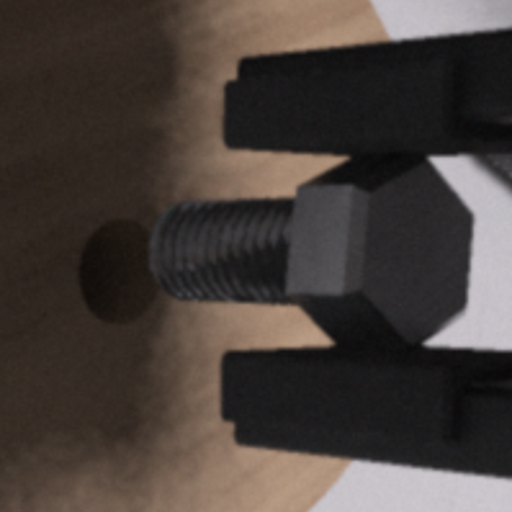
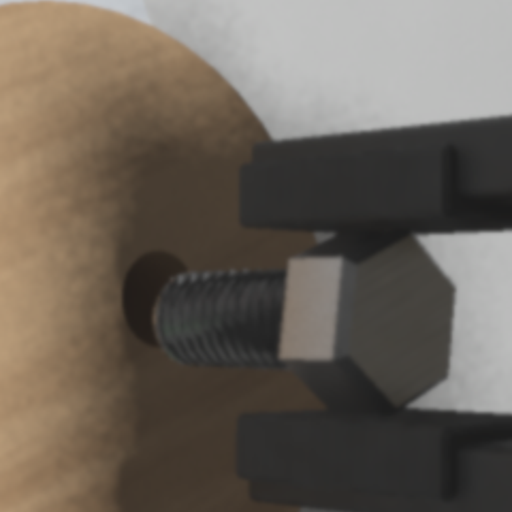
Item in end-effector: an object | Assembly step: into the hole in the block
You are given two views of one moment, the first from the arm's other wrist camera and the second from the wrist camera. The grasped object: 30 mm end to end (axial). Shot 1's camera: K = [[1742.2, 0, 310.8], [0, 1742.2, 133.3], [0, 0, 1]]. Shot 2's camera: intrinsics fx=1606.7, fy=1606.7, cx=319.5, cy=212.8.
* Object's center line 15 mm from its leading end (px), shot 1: x=294, y=251
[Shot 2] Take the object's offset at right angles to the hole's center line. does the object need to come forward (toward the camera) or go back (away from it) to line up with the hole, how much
back, 2.2 mm
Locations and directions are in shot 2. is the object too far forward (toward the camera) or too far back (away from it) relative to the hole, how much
too far forward, 2.2 mm
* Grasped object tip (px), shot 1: x=185, y=250
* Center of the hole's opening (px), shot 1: x=120, y=271
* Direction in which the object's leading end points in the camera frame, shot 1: [-0.71, 0.04, 0.70]
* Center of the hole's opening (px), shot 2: x=159, y=298
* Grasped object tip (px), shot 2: x=188, y=318
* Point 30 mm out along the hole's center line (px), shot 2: x=361, y=285
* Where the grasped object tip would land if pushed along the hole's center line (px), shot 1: x=137, y=247
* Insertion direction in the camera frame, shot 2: [-0.71, 0.08, 0.70]
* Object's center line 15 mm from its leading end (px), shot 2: x=289, y=319
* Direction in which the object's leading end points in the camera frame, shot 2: [-0.71, 0.04, 0.70]
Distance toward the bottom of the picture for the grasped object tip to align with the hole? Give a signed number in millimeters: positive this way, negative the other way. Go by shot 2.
-2.3
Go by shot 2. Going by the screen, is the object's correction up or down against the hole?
The correction is up on the screen.
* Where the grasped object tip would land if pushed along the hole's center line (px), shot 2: x=145, y=320
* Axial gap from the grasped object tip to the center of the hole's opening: 7.1 mm
